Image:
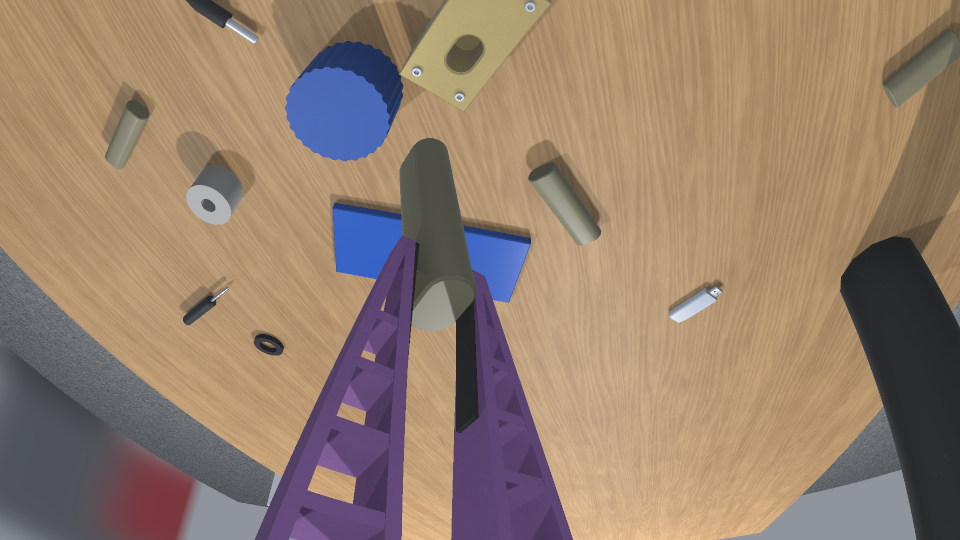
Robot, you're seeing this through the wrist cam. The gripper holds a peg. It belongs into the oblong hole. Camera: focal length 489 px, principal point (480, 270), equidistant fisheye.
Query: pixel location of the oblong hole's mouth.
(464, 54)
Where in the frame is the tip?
(423, 162)
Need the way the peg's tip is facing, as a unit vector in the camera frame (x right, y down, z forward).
[-0.15, -0.69, 0.71]
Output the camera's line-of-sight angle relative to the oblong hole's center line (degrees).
23.8
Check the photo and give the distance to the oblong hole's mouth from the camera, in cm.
19.1 cm
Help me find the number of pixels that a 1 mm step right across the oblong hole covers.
2.6
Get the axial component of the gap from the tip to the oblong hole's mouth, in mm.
68.4
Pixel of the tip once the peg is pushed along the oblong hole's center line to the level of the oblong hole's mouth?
(454, 60)
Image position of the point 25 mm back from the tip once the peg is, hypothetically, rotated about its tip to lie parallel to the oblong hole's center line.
(405, 224)
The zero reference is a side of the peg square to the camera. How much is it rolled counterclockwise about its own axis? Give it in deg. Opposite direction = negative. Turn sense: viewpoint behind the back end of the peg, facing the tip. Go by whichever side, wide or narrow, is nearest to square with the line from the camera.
-35.3
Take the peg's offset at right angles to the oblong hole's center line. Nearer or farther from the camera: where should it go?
nearer
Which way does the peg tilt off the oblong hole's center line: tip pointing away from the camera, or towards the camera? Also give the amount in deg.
7.7° away
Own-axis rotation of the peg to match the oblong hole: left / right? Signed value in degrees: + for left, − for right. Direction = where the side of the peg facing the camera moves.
0.0
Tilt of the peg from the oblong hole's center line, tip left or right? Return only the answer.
left
